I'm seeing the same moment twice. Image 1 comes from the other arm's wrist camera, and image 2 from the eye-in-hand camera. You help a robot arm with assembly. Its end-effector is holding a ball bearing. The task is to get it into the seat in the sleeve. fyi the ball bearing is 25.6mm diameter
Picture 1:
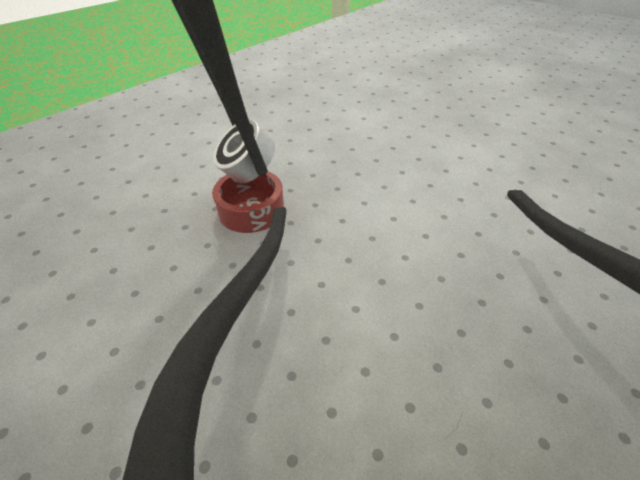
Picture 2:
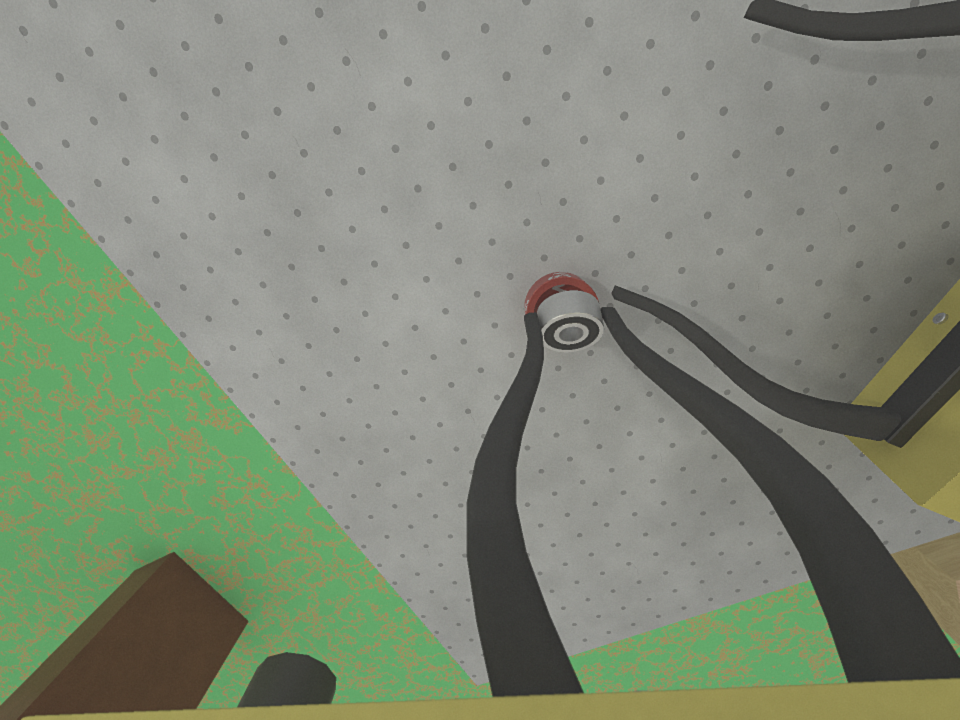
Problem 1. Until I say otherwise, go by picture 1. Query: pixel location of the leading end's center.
[252, 159]
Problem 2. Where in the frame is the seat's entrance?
[247, 188]
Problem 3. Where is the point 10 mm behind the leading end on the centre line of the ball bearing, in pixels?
[237, 145]
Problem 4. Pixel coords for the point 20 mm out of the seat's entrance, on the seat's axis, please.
[241, 151]
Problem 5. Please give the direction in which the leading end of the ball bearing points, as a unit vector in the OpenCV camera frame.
[0.52, 0.42, 0.74]
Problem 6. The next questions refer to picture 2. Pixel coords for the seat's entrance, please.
[562, 313]
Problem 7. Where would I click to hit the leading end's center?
[567, 312]
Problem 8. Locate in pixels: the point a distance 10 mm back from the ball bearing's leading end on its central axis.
[570, 331]
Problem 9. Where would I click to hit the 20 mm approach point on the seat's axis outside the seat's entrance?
[570, 326]
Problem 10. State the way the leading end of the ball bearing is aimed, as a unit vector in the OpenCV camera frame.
[0.00, -0.82, 0.57]
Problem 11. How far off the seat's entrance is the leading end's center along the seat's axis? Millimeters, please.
15.0 mm
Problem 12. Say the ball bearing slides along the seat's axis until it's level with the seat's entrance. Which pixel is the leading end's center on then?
[562, 303]
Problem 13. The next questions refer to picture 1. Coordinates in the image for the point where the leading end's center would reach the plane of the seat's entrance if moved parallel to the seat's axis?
[256, 185]
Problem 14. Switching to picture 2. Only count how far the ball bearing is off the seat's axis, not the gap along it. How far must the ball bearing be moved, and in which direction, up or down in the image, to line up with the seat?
4.6 mm down
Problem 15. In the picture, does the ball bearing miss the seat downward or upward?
It misses upward in the picture.
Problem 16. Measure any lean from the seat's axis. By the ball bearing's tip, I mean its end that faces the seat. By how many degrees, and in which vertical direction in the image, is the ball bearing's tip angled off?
35° up
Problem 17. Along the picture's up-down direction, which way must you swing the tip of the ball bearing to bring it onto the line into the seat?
Downward
